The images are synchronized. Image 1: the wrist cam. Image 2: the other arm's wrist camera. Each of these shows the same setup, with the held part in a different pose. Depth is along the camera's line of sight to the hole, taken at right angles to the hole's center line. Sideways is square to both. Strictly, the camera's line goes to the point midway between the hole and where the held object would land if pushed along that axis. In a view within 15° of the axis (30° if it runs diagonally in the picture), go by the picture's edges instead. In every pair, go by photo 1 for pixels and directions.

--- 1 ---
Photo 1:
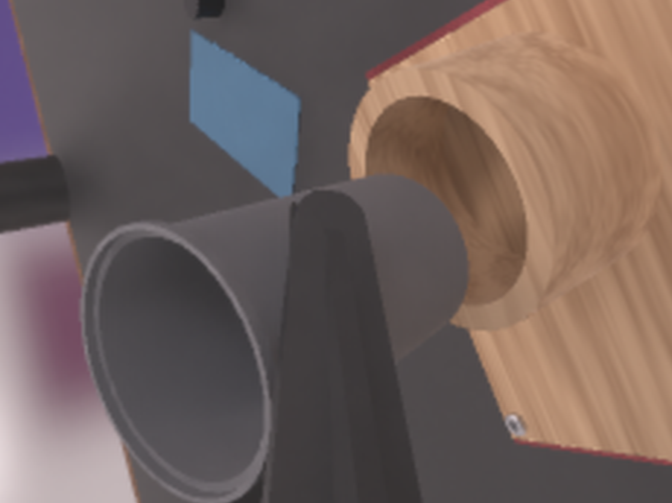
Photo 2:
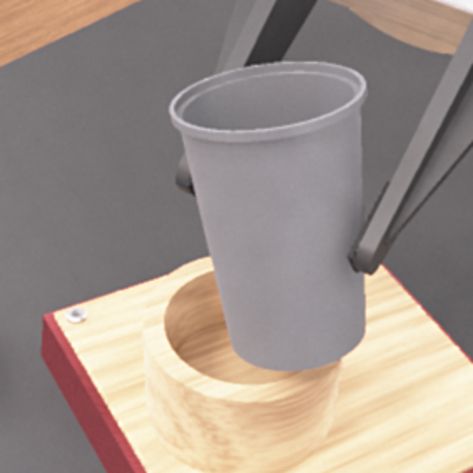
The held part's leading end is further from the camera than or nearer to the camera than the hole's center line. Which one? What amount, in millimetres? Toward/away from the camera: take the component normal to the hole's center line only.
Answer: 14 mm further
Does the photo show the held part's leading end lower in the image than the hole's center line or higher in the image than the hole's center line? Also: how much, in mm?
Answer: 6 mm lower
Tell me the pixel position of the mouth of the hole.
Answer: (437, 202)
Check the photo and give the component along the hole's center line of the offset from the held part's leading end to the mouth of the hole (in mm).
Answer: 6

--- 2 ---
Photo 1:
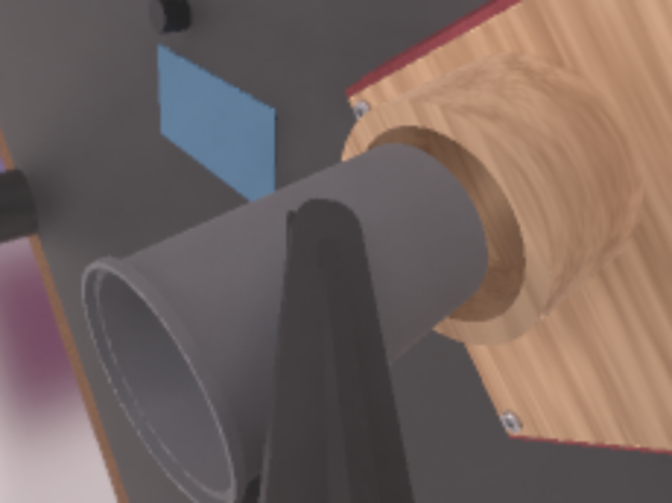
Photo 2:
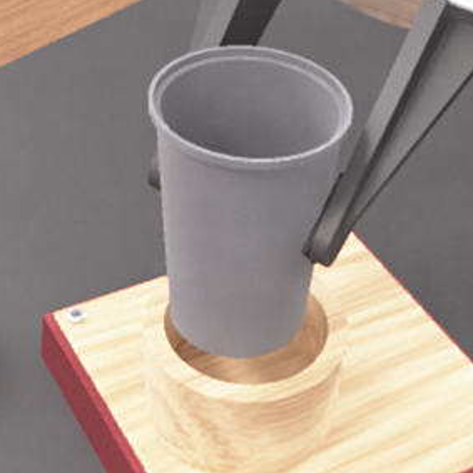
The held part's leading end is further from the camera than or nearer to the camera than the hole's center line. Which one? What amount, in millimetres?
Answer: 2 mm nearer
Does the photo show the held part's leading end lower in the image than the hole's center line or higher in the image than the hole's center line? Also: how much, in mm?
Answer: 2 mm higher
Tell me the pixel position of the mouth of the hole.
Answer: (433, 226)
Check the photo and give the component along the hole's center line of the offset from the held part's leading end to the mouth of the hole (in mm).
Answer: 5

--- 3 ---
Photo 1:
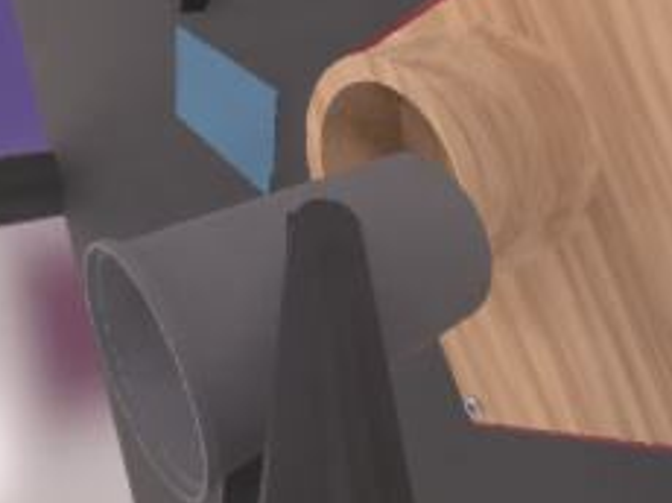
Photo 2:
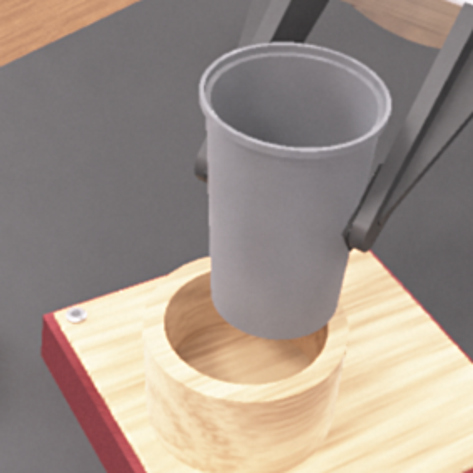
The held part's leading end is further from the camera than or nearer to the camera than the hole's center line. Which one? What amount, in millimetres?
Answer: 5 mm nearer
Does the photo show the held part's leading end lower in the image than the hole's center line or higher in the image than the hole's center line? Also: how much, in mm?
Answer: 13 mm lower
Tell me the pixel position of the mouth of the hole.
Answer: (384, 184)
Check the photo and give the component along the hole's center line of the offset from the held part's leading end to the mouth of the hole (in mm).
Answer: 0

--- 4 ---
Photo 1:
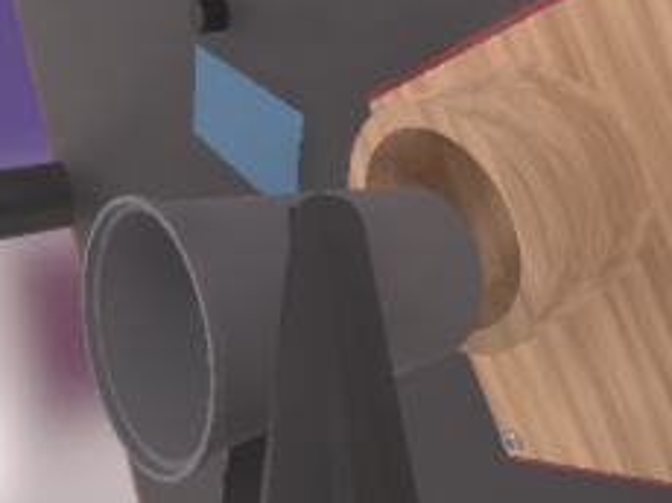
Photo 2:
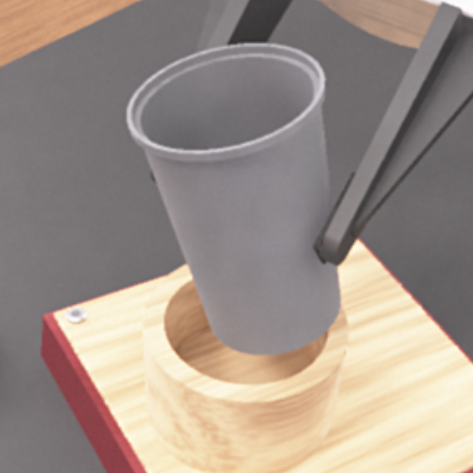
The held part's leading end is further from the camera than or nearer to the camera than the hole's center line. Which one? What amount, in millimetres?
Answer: 5 mm further
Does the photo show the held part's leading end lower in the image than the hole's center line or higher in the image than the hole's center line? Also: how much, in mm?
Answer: 6 mm lower
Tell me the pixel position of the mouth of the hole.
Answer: (434, 230)
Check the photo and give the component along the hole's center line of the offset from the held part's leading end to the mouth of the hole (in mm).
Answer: 6
